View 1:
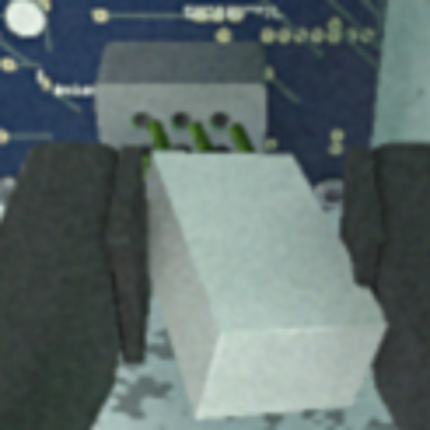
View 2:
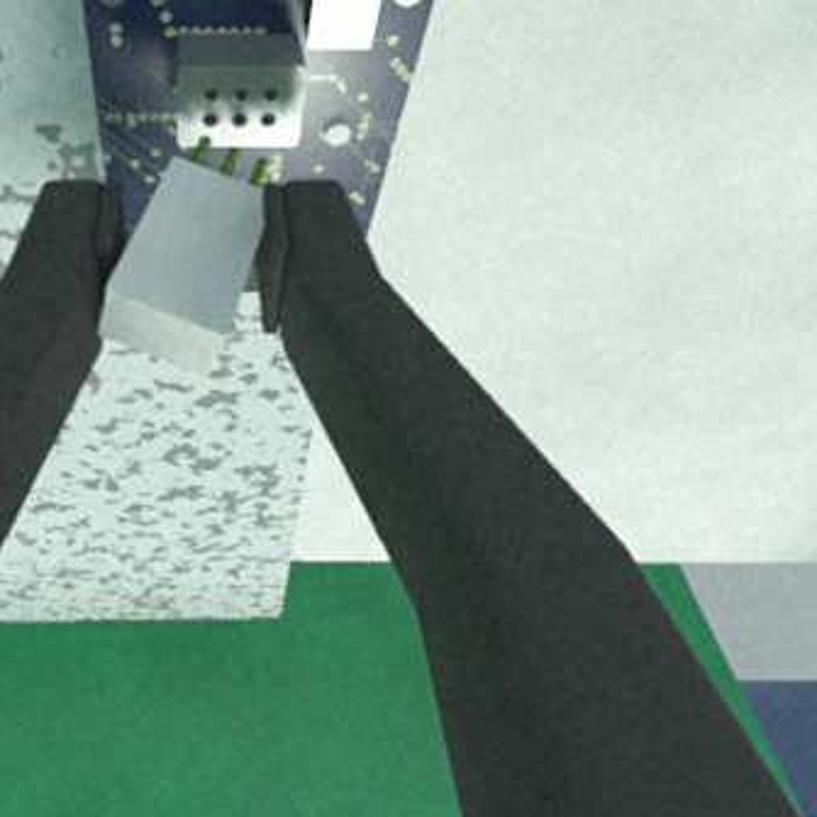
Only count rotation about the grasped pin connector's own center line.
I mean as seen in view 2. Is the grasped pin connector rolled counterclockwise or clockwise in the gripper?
Clockwise
